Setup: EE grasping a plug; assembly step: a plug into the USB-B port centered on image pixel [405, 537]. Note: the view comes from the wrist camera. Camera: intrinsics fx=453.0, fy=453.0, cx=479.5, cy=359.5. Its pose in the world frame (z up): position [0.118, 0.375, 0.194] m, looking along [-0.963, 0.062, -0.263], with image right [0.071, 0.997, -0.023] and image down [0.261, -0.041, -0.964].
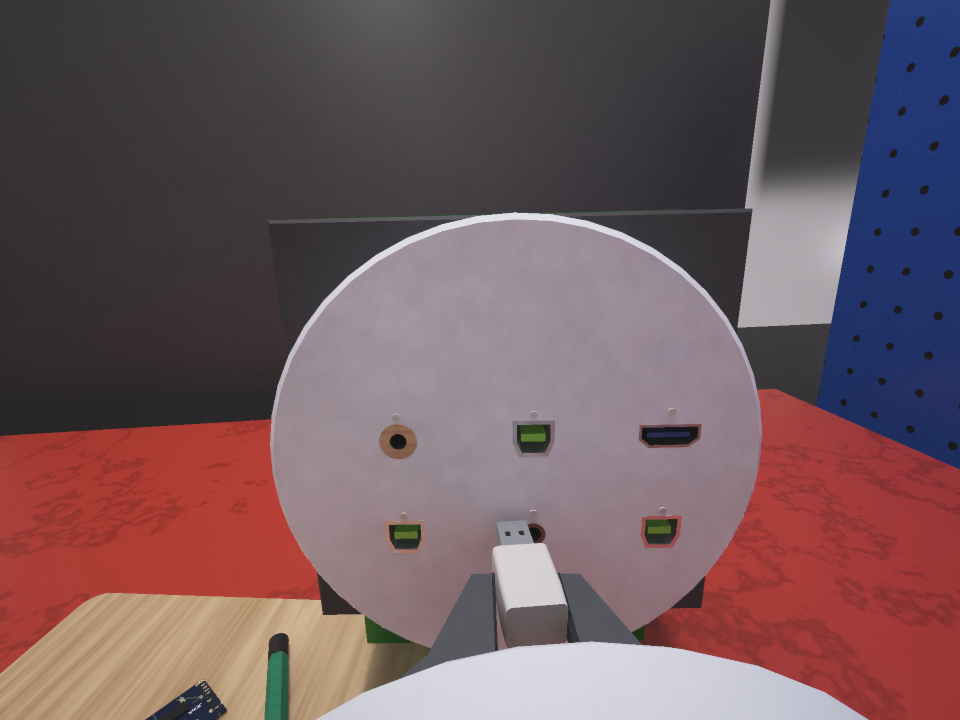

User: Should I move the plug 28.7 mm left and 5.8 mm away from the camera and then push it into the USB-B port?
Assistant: Not yet. Tilt the plug's back end 5.6° left and 2.6° away from the camera, pivoting on its leading end. Then make that move, and guide it straight in.
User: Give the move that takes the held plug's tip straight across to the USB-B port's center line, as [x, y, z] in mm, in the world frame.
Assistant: [-2.1, -29.0, -2.8]
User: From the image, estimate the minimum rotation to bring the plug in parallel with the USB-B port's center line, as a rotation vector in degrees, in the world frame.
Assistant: [0, 2, -6]
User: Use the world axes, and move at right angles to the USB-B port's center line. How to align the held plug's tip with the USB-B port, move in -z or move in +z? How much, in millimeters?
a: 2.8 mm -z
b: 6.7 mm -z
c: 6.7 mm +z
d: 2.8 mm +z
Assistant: a
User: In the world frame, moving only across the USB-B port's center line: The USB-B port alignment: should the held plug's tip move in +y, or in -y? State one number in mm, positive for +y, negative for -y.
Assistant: -29.0
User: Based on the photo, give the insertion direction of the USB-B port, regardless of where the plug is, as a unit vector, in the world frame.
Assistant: [-1.00, 0.07, 0.00]
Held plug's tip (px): (510, 532)
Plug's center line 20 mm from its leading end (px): (525, 585)
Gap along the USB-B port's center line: 2.9 mm
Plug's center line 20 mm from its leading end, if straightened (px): (516, 588)
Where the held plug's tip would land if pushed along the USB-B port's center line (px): (510, 526)
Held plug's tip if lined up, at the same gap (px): (403, 543)
